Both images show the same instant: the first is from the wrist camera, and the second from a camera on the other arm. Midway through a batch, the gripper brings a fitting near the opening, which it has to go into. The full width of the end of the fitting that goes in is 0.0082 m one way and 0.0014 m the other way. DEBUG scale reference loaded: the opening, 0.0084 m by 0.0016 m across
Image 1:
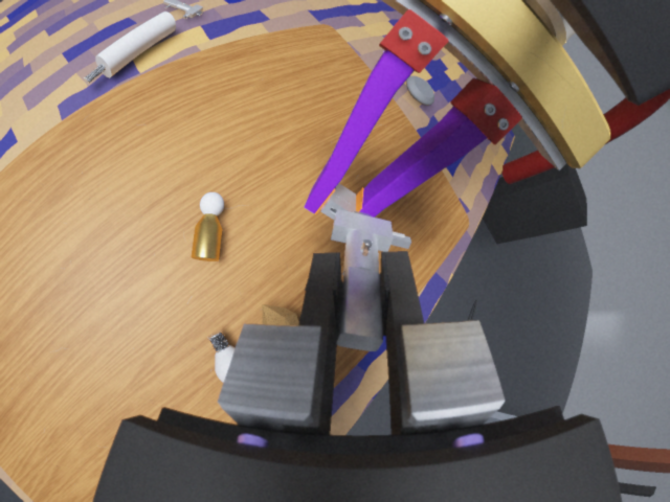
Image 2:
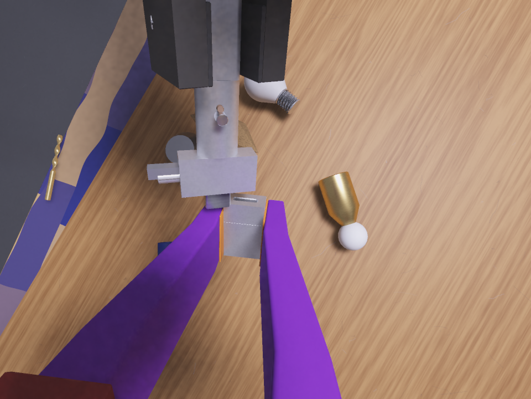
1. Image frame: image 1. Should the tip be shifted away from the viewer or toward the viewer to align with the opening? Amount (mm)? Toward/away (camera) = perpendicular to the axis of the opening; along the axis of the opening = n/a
0.5 mm away
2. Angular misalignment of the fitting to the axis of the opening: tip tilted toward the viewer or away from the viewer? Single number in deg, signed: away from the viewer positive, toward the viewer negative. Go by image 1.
-2
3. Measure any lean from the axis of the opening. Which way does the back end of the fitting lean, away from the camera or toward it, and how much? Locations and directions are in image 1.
Away from the camera, 2 degrees.
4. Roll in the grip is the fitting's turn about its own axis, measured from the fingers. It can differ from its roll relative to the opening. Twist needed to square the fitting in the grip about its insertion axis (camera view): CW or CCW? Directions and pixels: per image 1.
CCW
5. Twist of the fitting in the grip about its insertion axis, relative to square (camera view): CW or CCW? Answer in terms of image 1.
CW
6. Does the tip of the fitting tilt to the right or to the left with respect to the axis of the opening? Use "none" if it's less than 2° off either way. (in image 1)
none
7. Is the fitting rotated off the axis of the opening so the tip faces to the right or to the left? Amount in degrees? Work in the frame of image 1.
1° right
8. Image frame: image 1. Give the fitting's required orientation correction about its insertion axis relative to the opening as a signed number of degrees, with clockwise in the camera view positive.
22°
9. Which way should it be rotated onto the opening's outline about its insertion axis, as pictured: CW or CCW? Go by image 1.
CW
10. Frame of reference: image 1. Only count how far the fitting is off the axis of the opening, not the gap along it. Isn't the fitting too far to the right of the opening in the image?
Yes
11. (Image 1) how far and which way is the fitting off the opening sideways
10.3 mm right
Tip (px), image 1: [362, 213]
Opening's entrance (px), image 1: [338, 214]
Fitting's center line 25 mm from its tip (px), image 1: [361, 248]
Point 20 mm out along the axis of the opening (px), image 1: [335, 239]
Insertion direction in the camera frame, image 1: [0.06, -0.58, 0.81]
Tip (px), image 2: [218, 206]
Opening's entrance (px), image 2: [245, 199]
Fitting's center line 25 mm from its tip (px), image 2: [217, 133]
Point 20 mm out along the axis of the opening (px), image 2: [247, 146]
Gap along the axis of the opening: 0.2 mm
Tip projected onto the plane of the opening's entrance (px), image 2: [218, 207]
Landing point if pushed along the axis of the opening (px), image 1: [362, 213]
